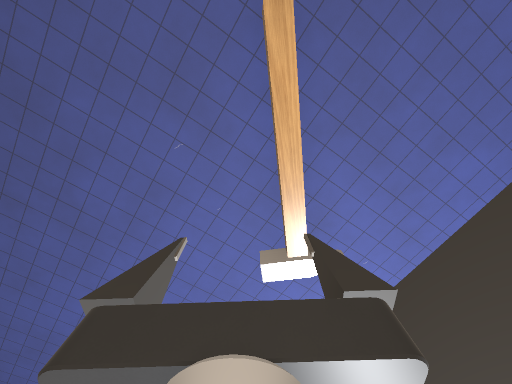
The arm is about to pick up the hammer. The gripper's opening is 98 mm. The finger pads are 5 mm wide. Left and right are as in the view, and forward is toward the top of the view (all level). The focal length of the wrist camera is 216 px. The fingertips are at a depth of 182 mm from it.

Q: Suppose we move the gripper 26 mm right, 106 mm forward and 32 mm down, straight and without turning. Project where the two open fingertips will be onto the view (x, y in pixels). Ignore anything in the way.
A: [216, 104] and [337, 100]

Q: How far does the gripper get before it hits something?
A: All the way
